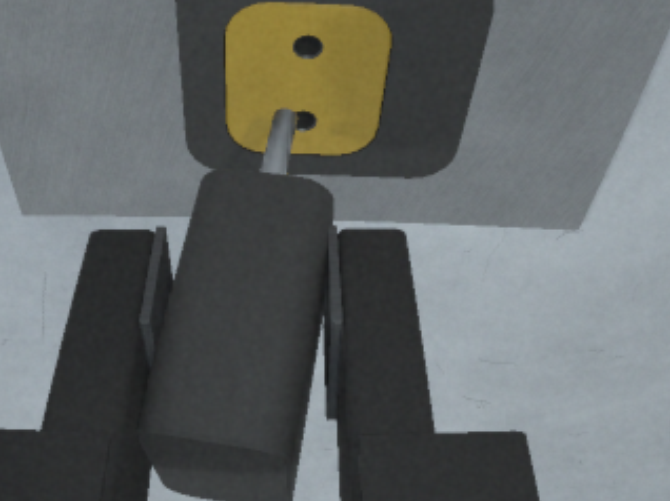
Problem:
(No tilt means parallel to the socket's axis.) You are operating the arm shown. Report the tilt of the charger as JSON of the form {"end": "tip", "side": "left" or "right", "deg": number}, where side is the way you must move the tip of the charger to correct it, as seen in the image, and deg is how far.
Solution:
{"end": "tip", "side": "left", "deg": 9}
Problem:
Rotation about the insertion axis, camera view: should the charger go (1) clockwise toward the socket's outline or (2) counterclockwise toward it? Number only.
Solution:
1
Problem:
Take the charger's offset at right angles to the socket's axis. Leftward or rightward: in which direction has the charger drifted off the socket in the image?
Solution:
Leftward
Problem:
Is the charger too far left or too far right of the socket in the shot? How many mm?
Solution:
Left, 3.6 mm
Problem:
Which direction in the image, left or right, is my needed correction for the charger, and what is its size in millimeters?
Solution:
Right, 3.6 mm
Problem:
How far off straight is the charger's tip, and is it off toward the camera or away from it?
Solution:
6°, toward the camera
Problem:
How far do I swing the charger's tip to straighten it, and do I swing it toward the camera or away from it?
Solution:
6°, away from the camera
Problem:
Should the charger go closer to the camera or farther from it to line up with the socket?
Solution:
Closer
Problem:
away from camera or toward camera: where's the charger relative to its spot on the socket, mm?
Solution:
away from camera, 4.9 mm
